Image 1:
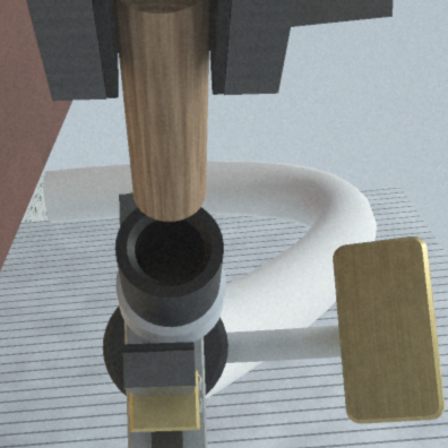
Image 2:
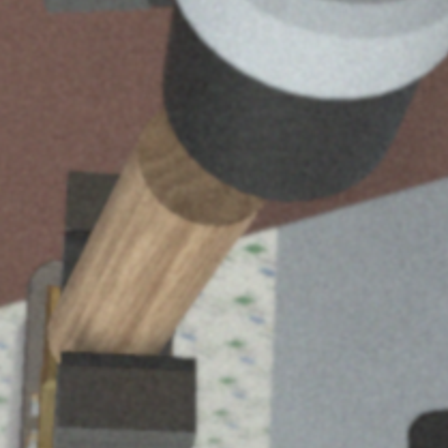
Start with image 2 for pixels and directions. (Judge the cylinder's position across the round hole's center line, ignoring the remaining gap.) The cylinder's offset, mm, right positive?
-5.6 mm
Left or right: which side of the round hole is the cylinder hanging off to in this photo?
left
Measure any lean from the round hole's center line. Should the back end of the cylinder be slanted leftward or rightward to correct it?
It should be slanted rightward.
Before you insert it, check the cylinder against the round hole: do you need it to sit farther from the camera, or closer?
Farther
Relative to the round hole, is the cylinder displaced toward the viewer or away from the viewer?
Toward the viewer
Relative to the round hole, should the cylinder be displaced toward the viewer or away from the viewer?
Away from the viewer
